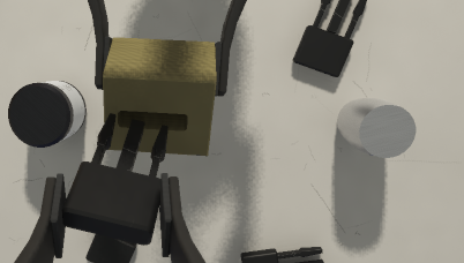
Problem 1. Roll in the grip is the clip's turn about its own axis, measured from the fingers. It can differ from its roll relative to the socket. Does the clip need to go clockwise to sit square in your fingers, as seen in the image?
No
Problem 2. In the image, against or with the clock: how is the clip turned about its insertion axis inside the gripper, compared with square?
with the clock
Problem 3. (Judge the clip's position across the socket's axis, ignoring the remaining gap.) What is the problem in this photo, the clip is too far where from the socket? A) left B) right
A
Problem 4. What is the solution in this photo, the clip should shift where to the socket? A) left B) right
B
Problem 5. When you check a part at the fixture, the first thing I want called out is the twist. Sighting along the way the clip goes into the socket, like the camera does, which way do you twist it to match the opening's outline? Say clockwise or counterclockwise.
counterclockwise
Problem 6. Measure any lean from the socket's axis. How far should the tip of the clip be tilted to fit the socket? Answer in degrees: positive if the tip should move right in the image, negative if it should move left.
-5°
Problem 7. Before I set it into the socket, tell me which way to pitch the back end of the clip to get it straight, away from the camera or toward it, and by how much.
Toward the camera by 4°
